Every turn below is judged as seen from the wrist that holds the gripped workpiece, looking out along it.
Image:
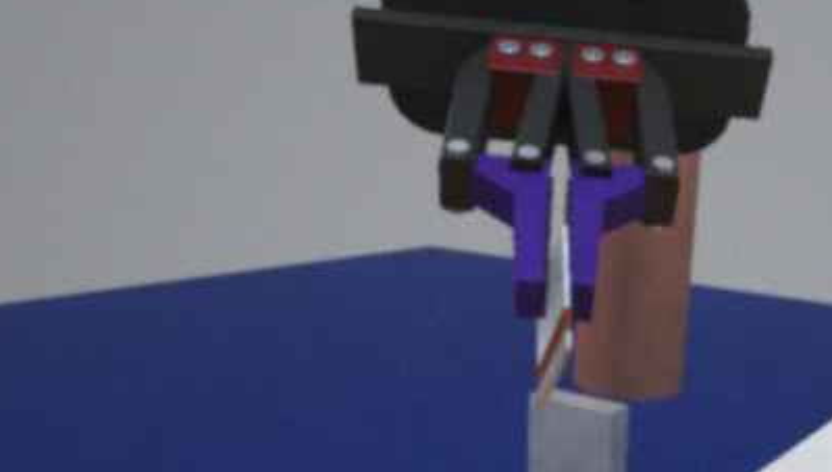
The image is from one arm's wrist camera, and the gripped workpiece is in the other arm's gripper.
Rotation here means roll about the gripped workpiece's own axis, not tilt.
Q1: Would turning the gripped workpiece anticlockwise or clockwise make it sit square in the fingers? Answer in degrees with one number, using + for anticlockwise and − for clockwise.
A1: -13.3

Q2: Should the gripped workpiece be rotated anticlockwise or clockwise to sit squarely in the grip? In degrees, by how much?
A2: 13.3° clockwise
